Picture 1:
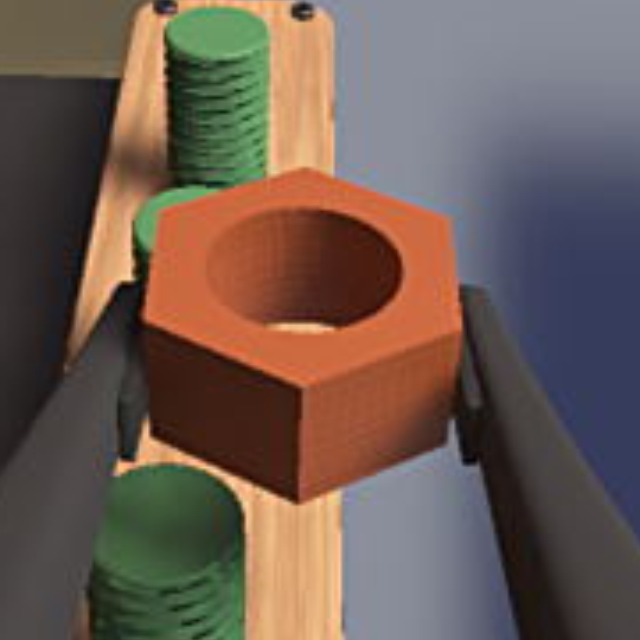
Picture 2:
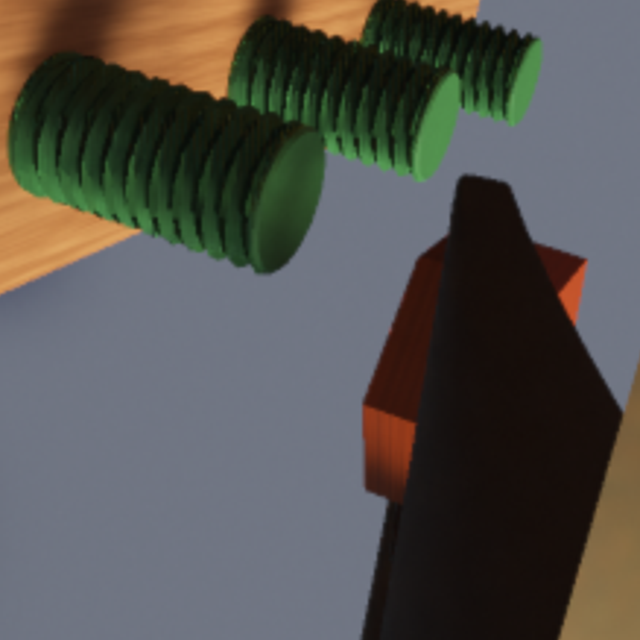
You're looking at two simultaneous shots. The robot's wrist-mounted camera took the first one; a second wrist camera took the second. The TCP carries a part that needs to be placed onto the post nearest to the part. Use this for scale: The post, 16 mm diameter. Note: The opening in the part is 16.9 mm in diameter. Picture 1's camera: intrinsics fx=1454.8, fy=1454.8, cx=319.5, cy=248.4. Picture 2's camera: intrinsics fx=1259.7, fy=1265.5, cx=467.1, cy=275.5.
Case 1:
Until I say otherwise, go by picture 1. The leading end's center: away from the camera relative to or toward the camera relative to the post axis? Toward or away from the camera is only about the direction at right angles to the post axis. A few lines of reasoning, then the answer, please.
Picture 1: leading end at (299,384), post at (163,518)
Picture 2: leading end at (414,351), post at (293,202)
Let g be the gap along the axis, d the offset away from picture 1's camera, and s the offset to the right in picture 1
s ≈ 12.5 mm
In picture 1 it looks 11.1 mm out along the axis: 0.67 g + 0.75 d - 0.05 s = 11.1
In picture 2 it looks 16.4 mm out along the axis: 0.94 g + 0.32 d + 0.13 s = 16.4
Solving: g = 14.9 mm, d = 2.3 mm
So: Away
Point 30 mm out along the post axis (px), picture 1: (152,271)
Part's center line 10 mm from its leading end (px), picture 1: (302,299)
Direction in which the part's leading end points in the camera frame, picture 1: [-0.04, 0.79, 0.61]
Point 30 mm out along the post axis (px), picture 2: (579,296)
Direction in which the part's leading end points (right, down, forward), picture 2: [-0.93, -0.31, 0.21]
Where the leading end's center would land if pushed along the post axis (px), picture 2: (284,306)
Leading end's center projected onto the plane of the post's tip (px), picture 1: (295,497)
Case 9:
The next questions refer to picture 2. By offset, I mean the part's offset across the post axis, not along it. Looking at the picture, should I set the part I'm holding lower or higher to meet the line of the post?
higher
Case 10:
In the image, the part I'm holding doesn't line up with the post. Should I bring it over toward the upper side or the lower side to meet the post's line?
upper
